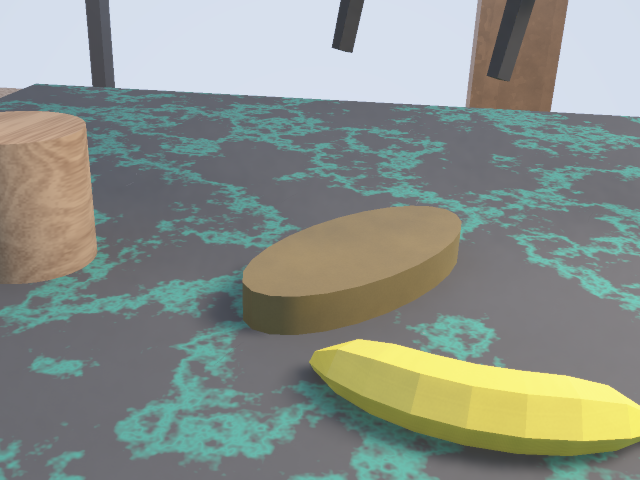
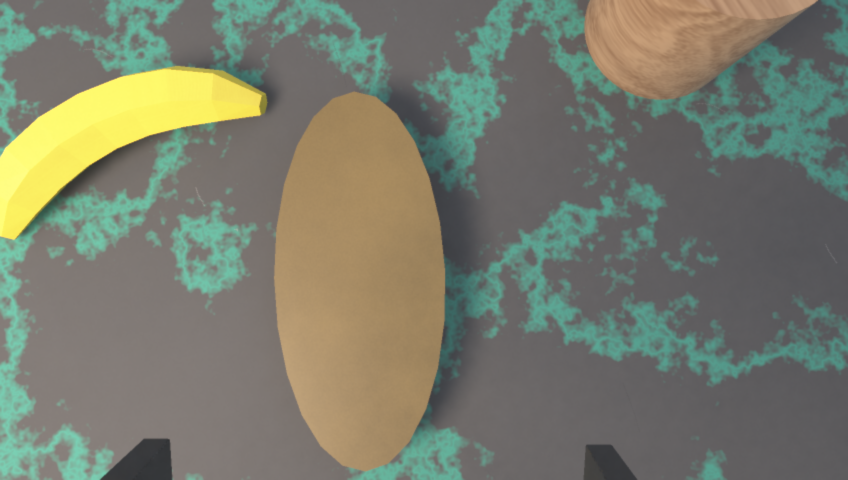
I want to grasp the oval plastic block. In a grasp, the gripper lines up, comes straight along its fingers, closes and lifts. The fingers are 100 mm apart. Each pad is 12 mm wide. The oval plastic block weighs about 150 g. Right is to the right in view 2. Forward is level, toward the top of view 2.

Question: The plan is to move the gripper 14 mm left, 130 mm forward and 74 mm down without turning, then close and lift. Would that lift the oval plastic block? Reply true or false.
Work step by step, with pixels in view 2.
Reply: Open fingertips: [238, 72] and [485, 76]
Their height above the table: 33 mm
Way in: clear.
Between the pads: nothing. They close 13 mm short of it.
Answer: false

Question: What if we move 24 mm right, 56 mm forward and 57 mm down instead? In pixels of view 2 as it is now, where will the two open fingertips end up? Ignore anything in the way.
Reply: [319, 252] and [596, 256]

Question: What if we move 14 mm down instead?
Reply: [196, 445] and [568, 450]

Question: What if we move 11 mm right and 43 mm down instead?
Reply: [266, 421] and [576, 425]

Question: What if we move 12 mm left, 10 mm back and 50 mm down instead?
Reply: [203, 445] and [503, 449]

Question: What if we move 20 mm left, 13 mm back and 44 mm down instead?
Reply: [170, 462] and [482, 466]

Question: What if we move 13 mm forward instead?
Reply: [174, 407] and [582, 412]
